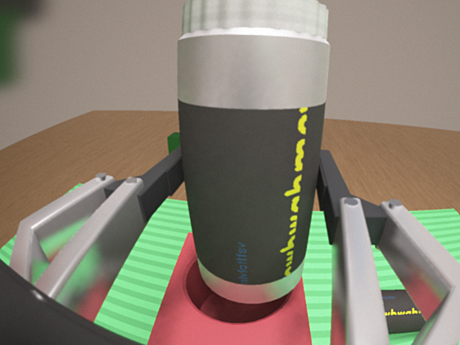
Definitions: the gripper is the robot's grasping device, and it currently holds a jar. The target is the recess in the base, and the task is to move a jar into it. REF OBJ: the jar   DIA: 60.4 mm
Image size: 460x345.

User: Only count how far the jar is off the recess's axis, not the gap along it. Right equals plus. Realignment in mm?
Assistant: -8.9 mm

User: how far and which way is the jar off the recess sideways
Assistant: 8.9 mm right

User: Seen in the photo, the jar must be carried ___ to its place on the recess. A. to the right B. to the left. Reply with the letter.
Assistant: B

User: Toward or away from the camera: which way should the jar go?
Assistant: Away from the camera

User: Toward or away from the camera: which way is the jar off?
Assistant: Toward the camera

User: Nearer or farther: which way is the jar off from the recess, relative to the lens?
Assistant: Nearer
